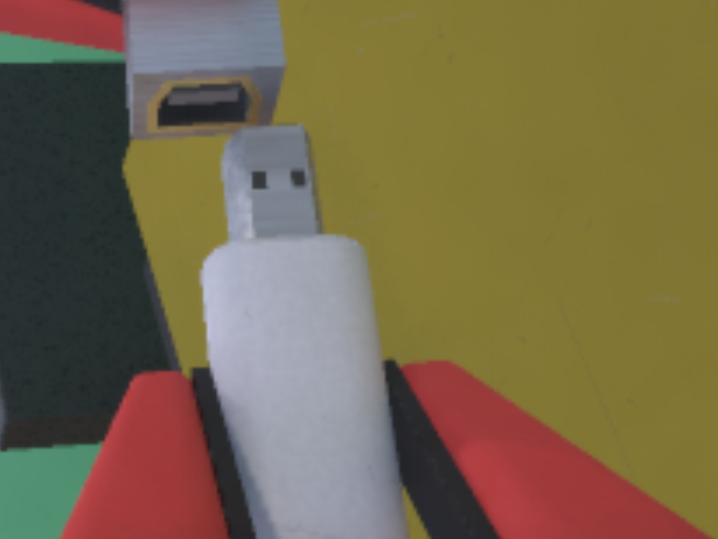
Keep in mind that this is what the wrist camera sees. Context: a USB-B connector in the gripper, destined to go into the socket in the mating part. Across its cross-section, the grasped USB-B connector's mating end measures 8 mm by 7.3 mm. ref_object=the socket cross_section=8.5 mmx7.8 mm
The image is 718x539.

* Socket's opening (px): (204, 104)
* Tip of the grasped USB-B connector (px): (267, 142)
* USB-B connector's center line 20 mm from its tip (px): (291, 342)
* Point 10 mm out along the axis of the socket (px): (213, 202)
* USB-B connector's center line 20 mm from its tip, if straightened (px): (291, 342)
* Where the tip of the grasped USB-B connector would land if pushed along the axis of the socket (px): (264, 122)
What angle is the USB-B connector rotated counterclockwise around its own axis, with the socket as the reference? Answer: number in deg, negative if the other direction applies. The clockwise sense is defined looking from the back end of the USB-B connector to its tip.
0
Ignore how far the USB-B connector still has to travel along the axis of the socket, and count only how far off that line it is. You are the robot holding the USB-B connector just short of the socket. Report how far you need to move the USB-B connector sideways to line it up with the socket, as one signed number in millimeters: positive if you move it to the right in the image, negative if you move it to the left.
-5.4 mm
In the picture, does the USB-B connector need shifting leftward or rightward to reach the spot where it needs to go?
It needs shifting leftward.
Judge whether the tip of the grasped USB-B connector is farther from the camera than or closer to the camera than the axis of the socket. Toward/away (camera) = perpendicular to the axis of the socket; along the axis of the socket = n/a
Farther
